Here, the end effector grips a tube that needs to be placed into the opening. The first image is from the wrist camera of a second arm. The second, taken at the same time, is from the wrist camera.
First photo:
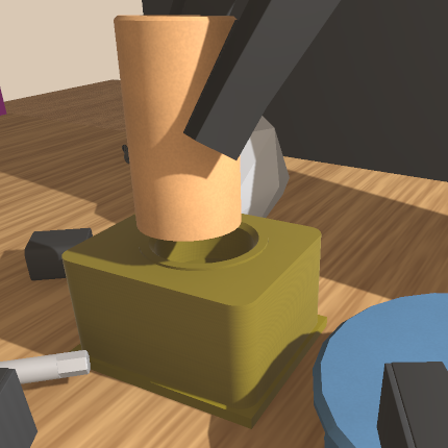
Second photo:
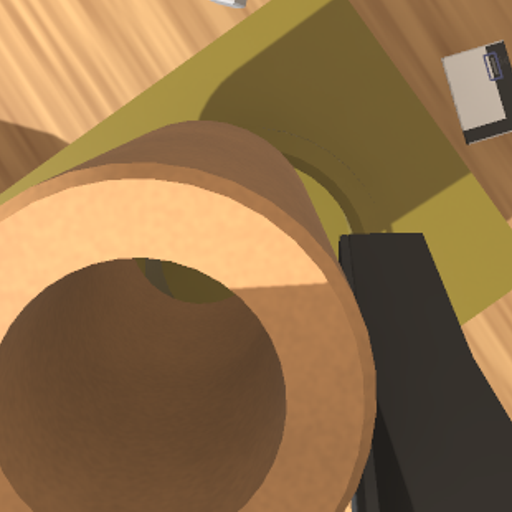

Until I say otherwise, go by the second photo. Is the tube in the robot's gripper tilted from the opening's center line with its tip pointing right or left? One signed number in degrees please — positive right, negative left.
-2

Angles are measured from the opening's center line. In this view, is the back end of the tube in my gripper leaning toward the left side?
No

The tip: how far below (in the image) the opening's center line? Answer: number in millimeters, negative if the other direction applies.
-8

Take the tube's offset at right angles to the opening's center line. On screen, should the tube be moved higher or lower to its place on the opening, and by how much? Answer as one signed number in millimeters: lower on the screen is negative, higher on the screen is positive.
-8 mm

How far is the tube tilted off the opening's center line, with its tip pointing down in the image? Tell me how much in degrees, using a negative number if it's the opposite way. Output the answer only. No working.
-2

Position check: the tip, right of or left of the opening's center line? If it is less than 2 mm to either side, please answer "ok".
Left

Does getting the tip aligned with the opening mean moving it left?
No

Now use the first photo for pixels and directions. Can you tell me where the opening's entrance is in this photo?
(204, 238)

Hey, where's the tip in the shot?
(189, 221)

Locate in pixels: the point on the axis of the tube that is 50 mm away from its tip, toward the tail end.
(179, 70)

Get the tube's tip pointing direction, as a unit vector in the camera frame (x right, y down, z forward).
[-0.01, 0.89, 0.45]

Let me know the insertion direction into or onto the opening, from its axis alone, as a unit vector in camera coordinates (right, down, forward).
[0.00, 0.87, 0.49]

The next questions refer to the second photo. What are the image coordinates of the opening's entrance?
(250, 267)

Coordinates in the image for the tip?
(200, 234)

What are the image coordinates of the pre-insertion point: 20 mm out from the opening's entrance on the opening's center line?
(244, 295)

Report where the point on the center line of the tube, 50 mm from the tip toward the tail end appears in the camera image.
(162, 338)

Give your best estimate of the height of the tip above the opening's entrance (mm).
11 mm

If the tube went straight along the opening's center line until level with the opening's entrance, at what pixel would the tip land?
(208, 223)

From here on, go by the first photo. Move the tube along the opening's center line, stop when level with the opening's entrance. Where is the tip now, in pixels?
(192, 250)
